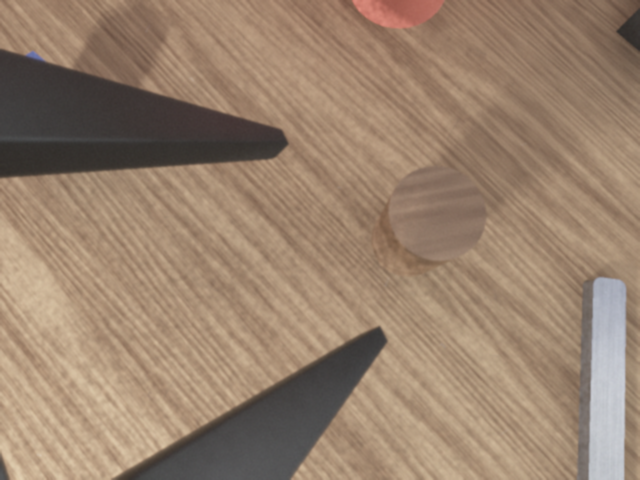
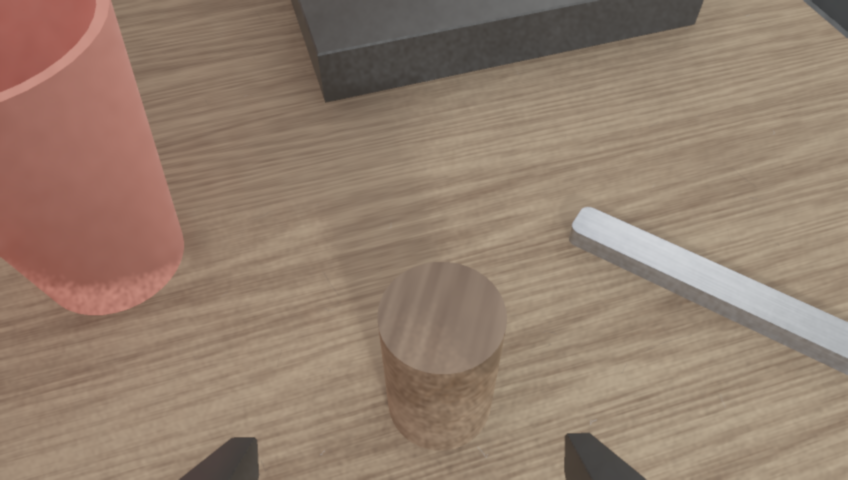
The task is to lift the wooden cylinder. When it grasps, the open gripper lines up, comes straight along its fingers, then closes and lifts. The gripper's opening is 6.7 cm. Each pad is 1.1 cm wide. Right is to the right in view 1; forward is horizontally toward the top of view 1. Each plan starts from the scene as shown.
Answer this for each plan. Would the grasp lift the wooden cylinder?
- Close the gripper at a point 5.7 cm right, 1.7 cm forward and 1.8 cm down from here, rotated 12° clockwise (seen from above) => Yes.
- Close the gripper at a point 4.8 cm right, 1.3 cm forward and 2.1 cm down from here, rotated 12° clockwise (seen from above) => Yes.
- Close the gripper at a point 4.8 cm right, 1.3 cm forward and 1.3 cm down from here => Yes.
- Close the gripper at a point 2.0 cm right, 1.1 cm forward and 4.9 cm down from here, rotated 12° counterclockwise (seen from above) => No.
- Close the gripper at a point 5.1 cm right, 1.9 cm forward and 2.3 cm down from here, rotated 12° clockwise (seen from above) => Yes.
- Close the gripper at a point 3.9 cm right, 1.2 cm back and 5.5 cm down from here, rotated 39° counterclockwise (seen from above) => No.
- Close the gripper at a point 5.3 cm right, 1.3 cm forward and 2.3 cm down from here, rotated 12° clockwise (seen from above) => Yes.
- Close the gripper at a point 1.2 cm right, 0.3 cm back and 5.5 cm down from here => No.
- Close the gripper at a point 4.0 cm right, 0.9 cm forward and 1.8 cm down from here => Yes.
